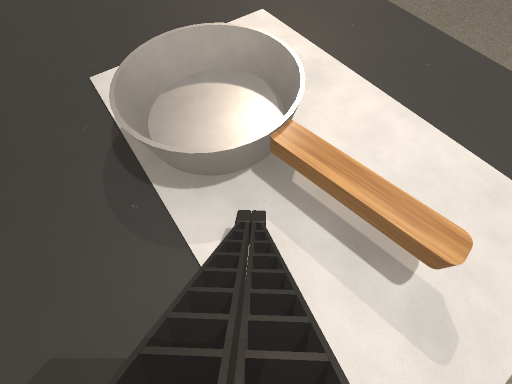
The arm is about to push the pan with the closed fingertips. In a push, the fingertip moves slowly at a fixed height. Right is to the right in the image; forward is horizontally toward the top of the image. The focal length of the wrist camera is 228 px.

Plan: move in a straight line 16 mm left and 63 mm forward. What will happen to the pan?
It slides along with almost no turn.

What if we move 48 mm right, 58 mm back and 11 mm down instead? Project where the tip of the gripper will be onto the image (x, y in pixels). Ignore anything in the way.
(341, 330)

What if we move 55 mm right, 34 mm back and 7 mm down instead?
(347, 280)
